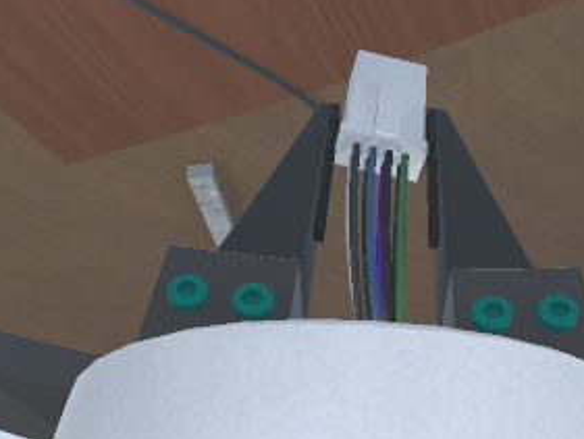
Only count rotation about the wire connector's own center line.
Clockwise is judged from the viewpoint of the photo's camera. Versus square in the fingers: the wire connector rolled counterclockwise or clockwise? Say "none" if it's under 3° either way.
Clockwise
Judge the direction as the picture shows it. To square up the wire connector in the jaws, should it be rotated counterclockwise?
Yes
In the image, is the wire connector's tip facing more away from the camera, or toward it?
Away
